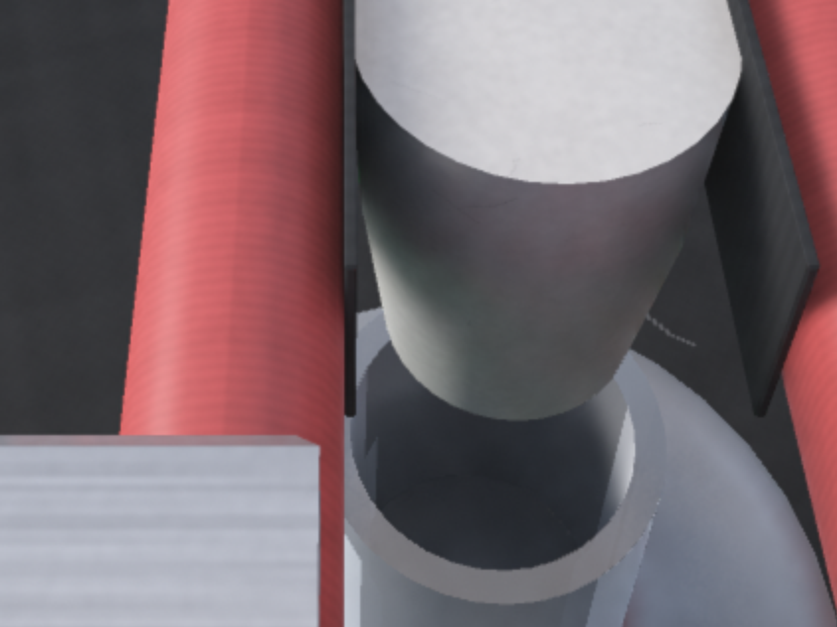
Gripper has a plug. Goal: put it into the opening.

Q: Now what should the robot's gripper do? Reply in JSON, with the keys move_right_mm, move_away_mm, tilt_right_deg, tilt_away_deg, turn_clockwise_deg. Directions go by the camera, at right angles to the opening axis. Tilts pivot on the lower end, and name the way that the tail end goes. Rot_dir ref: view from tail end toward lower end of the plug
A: {"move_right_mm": 0.0, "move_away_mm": 0.1, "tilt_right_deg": 0, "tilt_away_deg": 0, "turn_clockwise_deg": 0}
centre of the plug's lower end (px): (507, 307)
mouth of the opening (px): (491, 429)
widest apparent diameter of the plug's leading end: 249 px
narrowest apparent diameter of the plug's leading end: 210 px
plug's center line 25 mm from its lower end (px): (539, 61)
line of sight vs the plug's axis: 33 deg
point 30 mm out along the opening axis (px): (523, 185)
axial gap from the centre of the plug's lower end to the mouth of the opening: 16.7 mm
